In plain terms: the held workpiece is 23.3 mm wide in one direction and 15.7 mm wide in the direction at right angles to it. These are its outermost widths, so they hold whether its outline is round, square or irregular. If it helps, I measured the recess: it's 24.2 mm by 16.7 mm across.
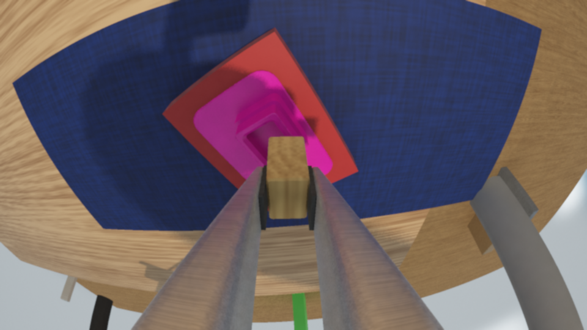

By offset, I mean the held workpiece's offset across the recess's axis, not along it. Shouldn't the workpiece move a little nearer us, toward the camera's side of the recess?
No
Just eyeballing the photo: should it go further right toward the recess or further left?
It should go further left.
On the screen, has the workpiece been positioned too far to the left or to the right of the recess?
It has been positioned too far to the right.
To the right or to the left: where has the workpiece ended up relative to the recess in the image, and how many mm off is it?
To the right, 7 mm
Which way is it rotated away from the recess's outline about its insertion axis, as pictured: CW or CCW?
CW
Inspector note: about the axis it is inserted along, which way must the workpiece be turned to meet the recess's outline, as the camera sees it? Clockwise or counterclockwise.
counterclockwise
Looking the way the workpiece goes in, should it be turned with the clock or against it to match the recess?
Against it
